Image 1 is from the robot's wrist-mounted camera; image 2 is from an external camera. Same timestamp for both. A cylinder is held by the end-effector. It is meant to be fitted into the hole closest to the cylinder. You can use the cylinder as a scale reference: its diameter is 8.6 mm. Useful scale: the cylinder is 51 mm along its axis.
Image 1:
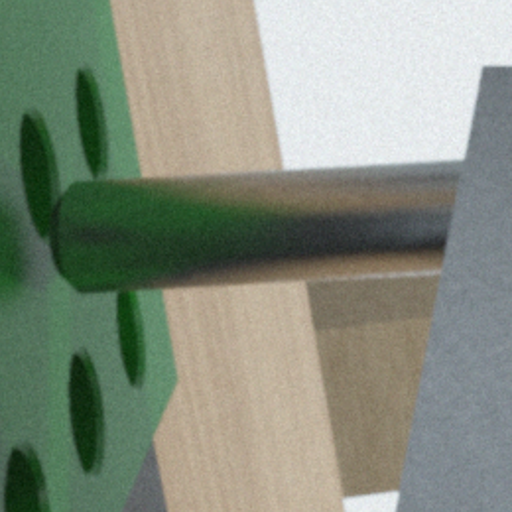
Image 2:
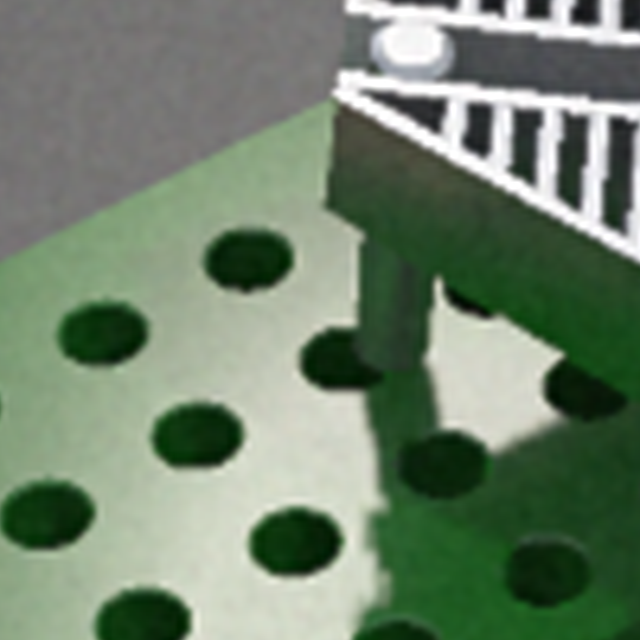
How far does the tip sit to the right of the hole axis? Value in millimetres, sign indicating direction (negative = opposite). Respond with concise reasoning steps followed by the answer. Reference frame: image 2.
Tip at (392, 349), hole at (344, 359)
Gap along the axis ≈ 1.6 mm
Pushed straight in, it lands at (393, 359)
Its miss has a component of 48.3 px right
Scale that way ≈ 8.88 px/mm
Offset = 48.3 / 8.88 = 5.4 mm
Final answer: 5.4
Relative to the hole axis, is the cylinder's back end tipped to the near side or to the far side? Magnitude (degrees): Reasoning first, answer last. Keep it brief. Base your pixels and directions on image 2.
Tip at (392, 349)
50 mm back along its center line: (412, 49)
If it were straight, that would be at (366, 19)
The difference has a component of 30.8 px to the near side
At about 6.54 px/mm, that's 30.8 / 6.54 = 4.7 mm
Its back end leans asin(4.7 / 50) = 5° that way, so its tip points to the far side
Final answer: 5° to the near side
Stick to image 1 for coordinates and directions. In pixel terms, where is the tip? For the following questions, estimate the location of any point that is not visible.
(64, 238)
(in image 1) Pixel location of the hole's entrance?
(40, 175)
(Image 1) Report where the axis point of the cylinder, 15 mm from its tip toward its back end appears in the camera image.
(258, 227)
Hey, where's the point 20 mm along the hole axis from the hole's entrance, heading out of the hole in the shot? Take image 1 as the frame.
(300, 145)
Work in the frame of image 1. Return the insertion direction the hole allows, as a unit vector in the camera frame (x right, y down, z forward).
[-0.99, 0.12, -0.07]
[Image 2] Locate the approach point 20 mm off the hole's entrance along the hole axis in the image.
(333, 233)
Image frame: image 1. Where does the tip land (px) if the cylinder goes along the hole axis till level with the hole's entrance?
(42, 241)
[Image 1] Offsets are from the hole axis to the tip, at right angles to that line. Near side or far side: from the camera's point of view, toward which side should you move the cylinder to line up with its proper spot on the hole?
Far side
